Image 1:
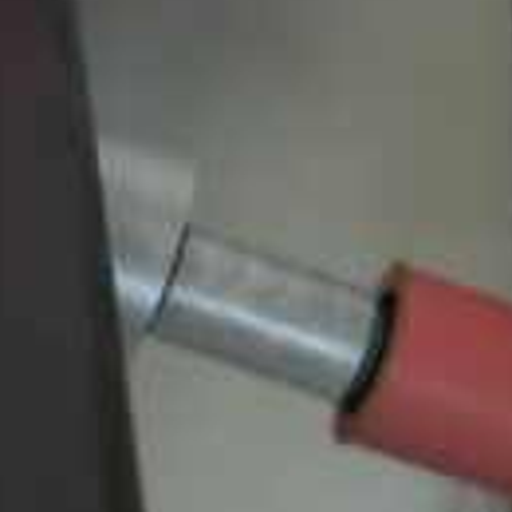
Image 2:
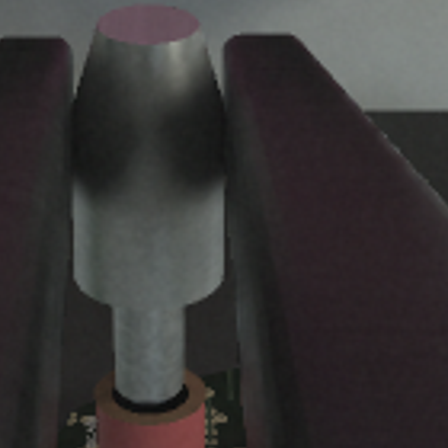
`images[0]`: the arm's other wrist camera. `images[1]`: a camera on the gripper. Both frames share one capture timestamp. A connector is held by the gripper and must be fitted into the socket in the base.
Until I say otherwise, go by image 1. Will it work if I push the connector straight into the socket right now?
Yes. It's lined up and straight, so push it straight in.

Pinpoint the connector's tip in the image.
(367, 352)

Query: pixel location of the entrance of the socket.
(371, 352)

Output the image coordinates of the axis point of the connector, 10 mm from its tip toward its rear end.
(168, 280)

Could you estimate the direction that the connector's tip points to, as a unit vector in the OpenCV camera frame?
[0.91, 0.36, 0.19]

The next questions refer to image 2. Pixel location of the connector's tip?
(149, 391)

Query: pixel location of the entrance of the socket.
(150, 393)

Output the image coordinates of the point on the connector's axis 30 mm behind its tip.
(148, 49)

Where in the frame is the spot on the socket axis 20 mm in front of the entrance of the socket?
(147, 171)

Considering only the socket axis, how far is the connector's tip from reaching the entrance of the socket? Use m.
0.000 m

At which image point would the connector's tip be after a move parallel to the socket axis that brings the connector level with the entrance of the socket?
(149, 393)

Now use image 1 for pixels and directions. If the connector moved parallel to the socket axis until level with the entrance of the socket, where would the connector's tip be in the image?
(370, 353)
